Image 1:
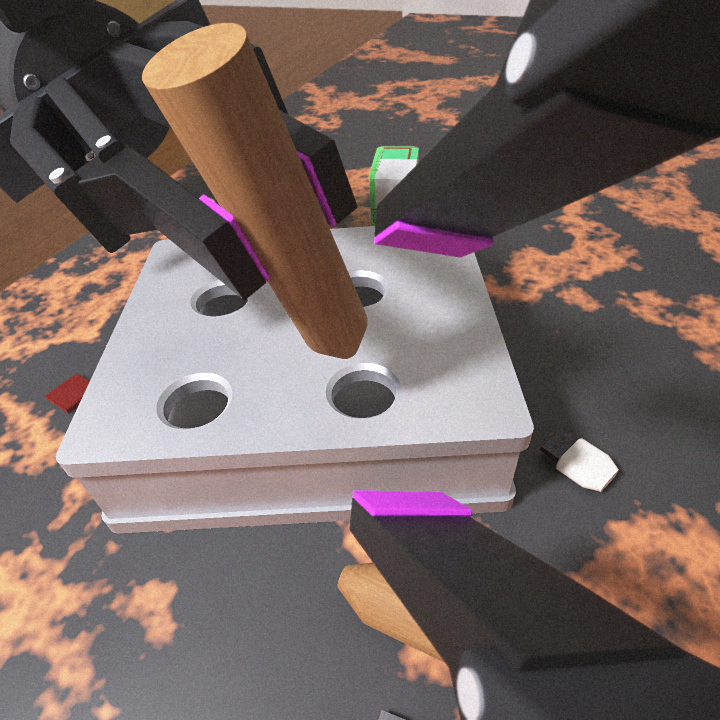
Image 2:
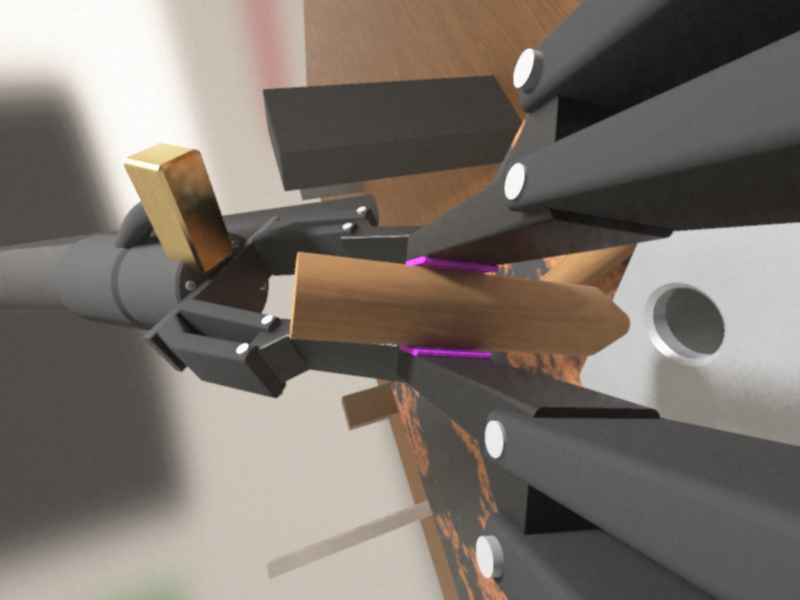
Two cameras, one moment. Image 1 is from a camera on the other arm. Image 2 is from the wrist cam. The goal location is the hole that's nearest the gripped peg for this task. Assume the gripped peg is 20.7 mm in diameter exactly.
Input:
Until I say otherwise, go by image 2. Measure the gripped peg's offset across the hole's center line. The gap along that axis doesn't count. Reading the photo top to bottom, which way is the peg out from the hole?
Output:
Toward the top

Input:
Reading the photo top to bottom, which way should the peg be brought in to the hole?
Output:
Toward the bottom

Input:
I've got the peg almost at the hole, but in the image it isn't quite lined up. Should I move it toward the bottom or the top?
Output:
bottom

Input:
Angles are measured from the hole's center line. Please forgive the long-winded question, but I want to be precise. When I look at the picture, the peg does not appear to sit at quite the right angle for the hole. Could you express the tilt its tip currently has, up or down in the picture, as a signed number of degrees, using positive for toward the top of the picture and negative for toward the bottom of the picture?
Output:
-17°

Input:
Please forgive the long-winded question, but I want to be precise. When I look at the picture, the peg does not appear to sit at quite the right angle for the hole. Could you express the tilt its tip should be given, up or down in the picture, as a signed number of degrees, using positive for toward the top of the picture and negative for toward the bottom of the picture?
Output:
+17°

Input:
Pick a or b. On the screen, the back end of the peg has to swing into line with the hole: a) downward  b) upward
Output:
a
